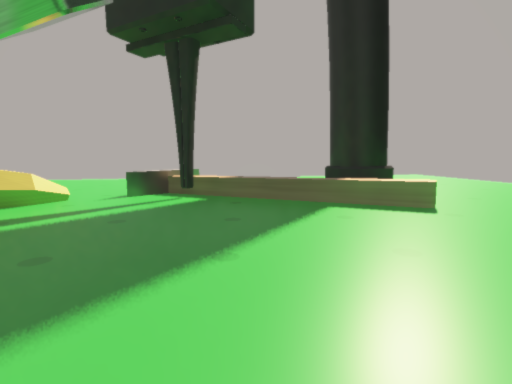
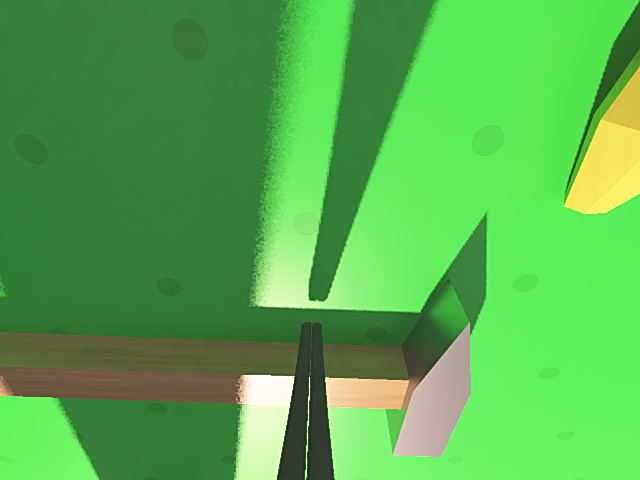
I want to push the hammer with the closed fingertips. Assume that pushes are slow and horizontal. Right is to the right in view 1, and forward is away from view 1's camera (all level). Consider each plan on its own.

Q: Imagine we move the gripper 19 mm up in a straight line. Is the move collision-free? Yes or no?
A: Yes

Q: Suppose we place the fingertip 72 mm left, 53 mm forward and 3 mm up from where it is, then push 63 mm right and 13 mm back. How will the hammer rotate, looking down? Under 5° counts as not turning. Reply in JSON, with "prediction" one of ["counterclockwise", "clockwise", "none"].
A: {"prediction": "none"}

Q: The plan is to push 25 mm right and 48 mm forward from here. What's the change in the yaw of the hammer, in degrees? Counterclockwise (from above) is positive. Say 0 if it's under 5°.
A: 40

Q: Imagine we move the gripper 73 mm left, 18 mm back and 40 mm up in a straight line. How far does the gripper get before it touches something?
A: All the way

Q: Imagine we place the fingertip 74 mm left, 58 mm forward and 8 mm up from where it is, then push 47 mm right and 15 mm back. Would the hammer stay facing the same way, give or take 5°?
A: Yes

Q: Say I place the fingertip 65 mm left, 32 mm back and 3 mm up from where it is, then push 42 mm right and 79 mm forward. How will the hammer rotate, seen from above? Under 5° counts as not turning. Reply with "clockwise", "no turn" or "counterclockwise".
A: clockwise

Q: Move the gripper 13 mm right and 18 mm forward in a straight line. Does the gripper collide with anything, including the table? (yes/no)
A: yes

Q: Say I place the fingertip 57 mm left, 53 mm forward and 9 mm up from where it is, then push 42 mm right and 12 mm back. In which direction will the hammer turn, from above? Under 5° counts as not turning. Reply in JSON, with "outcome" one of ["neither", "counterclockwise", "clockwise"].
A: {"outcome": "neither"}

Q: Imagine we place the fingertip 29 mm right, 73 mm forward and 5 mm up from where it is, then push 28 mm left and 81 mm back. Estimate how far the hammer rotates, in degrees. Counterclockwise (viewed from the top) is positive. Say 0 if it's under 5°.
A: -42

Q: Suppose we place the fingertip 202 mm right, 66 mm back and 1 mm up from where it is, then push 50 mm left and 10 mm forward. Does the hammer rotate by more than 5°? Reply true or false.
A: false

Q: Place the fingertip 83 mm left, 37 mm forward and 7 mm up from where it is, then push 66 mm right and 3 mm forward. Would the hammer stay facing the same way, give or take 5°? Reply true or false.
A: true
